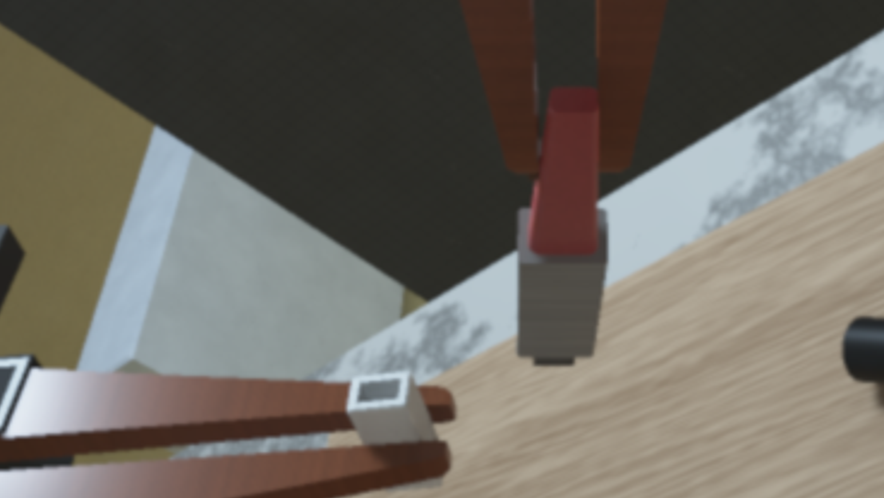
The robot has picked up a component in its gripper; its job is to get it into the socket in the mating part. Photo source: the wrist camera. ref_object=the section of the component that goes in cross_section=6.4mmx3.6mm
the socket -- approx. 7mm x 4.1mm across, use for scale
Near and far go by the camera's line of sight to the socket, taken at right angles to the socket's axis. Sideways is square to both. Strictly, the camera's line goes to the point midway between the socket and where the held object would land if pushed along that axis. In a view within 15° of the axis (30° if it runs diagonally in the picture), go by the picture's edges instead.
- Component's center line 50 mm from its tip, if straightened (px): [483, 127]
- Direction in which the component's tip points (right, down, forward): [-0.06, 0.50, 0.86]
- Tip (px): [553, 360]
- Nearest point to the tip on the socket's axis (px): [376, 385]

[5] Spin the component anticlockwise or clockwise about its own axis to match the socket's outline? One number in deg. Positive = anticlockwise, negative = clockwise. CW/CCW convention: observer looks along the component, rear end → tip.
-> 0

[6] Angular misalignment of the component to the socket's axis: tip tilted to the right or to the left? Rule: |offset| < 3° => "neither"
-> Left

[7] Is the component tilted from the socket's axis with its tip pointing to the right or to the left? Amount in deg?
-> Left, 5°
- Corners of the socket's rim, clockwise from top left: [359, 382], [401, 377], [398, 398], [356, 403]
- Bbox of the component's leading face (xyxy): [540, 353, 565, 366]
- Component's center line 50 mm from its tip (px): [564, 223]

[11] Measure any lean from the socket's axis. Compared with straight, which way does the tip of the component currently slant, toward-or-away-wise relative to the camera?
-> Away from the camera

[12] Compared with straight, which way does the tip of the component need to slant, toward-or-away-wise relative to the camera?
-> Toward the camera
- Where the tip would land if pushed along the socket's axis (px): [554, 364]
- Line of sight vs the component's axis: 20°
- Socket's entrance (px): [378, 390]
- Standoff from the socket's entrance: 1.2 mm
